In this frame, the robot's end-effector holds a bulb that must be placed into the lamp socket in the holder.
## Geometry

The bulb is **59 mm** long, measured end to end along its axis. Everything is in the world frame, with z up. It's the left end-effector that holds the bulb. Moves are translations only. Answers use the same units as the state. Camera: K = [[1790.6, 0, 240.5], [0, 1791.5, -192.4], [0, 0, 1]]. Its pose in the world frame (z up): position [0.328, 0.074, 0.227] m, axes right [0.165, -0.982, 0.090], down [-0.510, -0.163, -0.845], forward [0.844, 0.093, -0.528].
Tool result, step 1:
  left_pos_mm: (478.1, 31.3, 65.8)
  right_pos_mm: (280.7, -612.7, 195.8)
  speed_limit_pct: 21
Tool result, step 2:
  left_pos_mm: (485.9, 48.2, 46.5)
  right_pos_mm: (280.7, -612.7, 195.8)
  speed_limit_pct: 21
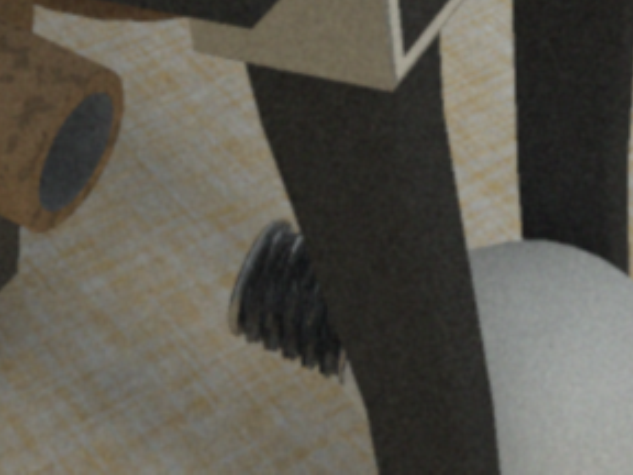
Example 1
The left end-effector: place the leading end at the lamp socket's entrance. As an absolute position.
(496.3, 75.3, 52.4)
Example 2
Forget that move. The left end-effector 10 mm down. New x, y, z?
(485.9, 48.2, 36.5)
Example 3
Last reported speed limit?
21%
